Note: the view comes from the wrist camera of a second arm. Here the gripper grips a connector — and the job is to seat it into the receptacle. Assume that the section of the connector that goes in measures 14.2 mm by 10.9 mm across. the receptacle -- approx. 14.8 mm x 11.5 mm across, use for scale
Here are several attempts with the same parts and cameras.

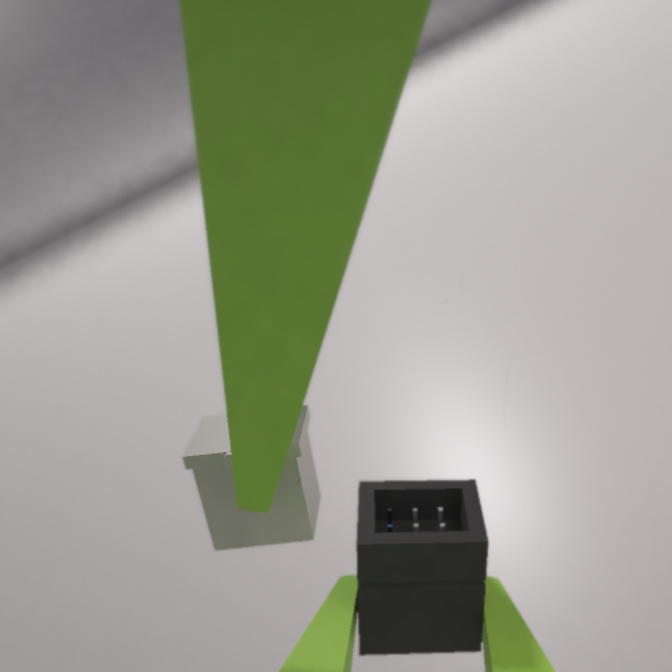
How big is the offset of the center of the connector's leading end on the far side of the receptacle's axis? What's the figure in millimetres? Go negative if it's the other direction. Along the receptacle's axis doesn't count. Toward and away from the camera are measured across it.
-6.4
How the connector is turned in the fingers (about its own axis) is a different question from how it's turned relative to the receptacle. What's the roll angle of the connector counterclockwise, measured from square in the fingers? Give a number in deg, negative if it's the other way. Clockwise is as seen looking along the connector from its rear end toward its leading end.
2
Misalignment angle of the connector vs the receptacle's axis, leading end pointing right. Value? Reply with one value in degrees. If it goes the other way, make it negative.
7
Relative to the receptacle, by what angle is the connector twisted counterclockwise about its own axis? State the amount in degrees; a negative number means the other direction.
-1
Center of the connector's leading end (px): (270, 524)
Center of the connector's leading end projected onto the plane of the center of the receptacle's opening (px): (272, 542)
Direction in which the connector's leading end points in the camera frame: [0.11, 0.90, 0.41]

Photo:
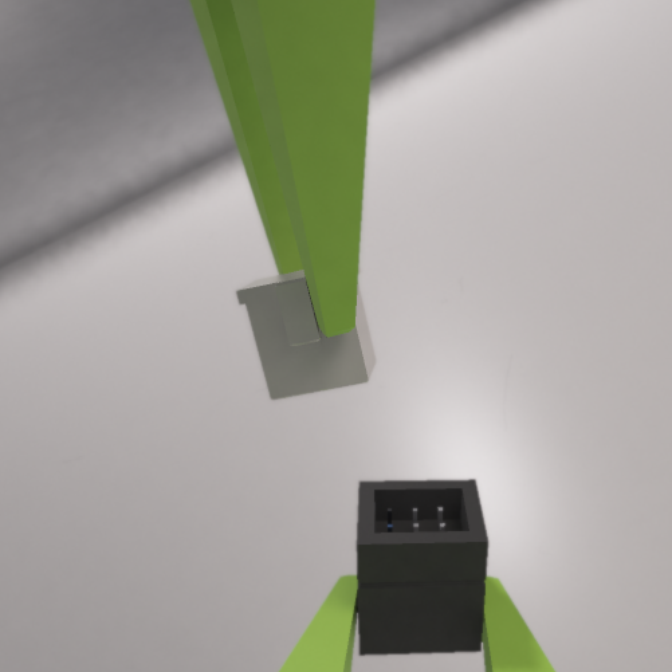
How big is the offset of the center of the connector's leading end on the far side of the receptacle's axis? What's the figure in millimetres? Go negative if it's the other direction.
0.0
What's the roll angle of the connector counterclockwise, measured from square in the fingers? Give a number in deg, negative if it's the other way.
-25
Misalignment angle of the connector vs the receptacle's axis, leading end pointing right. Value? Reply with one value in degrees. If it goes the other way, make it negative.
12
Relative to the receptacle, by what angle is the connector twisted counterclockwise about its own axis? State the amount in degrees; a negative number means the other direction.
-4
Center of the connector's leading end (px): (326, 381)
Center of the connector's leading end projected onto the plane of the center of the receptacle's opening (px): (331, 511)
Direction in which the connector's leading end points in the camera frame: [0.20, 0.95, 0.24]

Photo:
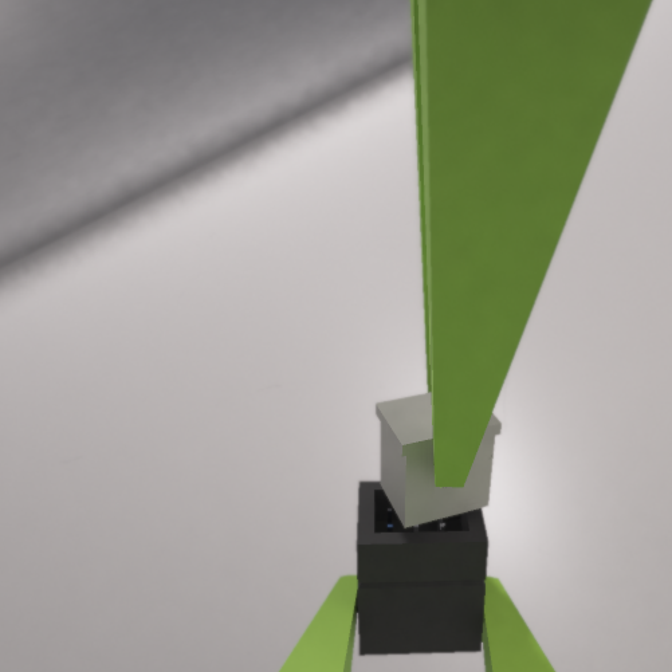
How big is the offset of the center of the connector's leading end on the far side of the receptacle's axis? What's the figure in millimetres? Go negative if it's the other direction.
0.2
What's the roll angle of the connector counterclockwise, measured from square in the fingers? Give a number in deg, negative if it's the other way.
19
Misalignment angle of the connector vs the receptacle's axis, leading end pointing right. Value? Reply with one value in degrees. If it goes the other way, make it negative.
-1
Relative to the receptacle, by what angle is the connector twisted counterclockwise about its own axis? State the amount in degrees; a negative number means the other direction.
19
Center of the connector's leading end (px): (433, 496)
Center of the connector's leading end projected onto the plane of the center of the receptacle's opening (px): (433, 509)
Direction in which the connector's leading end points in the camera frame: [-0.03, 0.86, 0.51]

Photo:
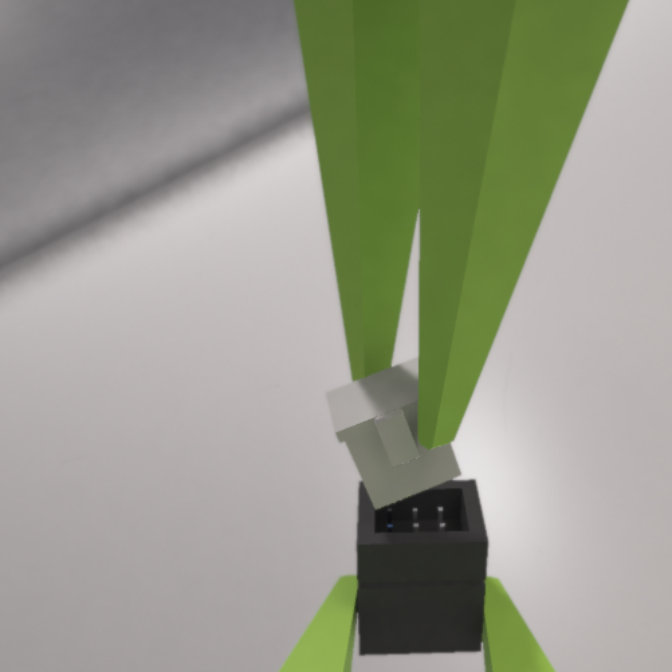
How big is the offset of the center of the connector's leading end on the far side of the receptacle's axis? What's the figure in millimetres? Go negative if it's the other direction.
0.7
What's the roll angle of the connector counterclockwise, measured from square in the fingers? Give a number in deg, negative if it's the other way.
-24
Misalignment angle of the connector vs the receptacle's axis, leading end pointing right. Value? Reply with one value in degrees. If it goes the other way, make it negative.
18
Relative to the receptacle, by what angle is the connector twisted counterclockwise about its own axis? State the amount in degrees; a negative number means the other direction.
10
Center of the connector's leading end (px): (411, 472)
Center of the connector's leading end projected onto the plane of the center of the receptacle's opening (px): (411, 507)
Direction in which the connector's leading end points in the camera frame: [0.28, 0.81, 0.52]

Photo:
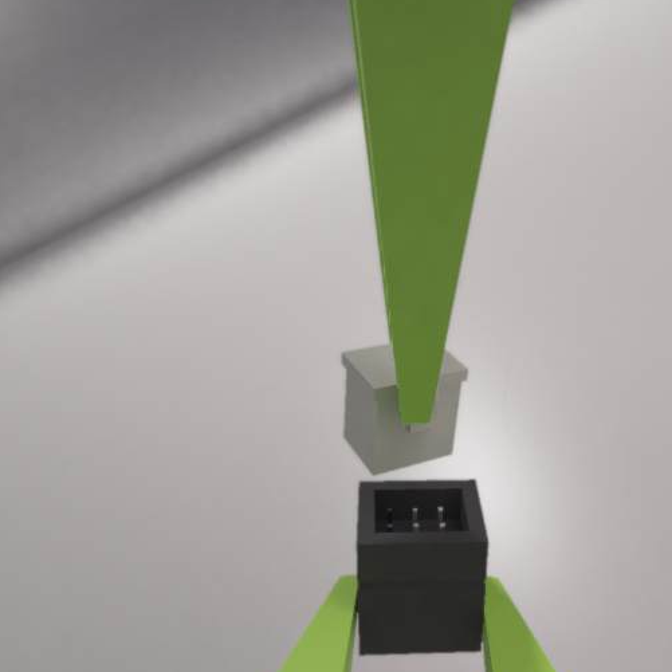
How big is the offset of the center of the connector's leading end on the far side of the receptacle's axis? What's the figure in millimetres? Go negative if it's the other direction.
4.4
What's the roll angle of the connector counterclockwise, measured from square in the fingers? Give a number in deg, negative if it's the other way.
23
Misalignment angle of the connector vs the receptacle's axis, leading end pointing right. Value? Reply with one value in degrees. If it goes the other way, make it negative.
-4
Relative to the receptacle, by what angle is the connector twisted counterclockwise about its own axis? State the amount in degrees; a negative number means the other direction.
26
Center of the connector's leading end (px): (397, 447)
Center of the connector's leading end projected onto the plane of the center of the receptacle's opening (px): (397, 493)
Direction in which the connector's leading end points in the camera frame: [-0.09, 0.86, 0.50]
